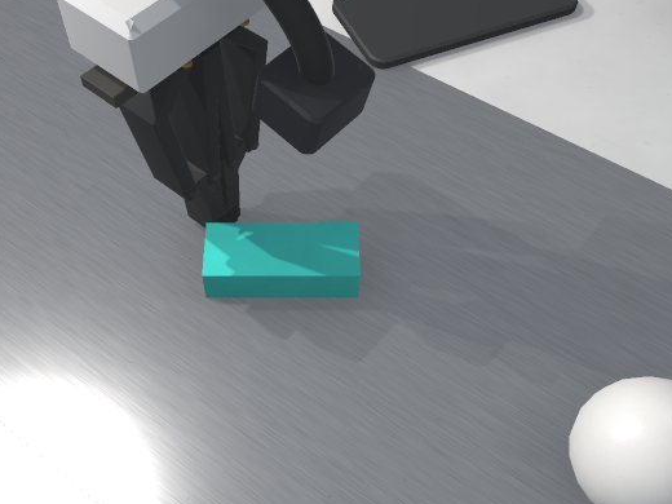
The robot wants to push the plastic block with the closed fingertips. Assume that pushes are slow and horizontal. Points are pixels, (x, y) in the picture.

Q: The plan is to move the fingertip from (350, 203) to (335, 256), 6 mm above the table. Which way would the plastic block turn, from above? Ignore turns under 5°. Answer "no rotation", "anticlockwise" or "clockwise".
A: clockwise
